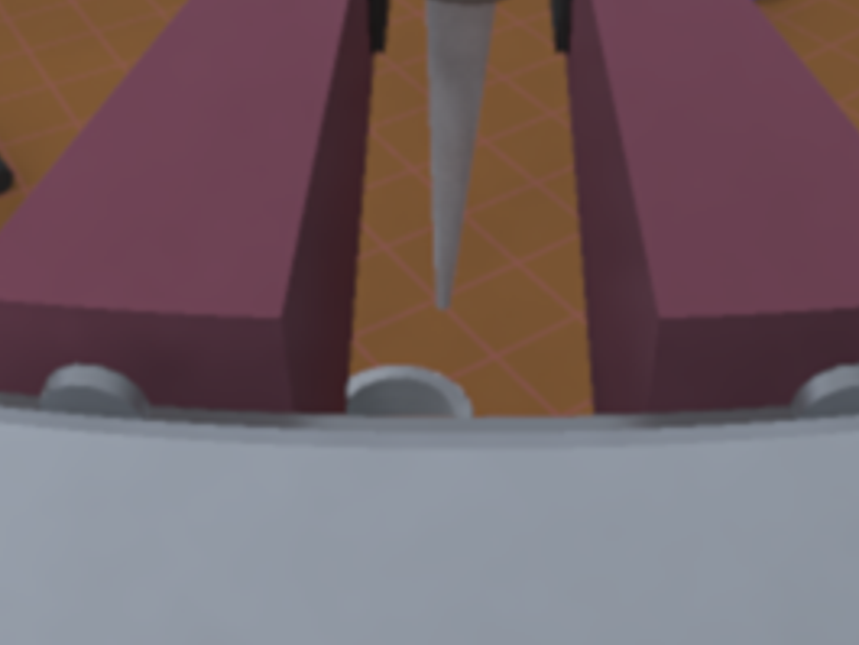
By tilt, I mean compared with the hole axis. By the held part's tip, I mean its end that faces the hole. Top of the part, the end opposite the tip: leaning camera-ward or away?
Away
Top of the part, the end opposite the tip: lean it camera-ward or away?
Camera-ward
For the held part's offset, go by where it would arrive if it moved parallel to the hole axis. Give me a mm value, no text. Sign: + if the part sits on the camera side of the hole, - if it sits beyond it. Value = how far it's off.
-7.0
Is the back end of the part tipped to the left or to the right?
right
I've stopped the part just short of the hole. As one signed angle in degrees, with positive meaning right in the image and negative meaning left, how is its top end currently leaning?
4°
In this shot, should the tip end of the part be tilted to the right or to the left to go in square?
It should be tilted to the right.
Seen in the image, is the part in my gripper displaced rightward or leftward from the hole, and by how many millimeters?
Rightward, 6.2 mm
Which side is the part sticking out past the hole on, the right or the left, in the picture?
right
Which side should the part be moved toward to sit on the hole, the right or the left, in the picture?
left
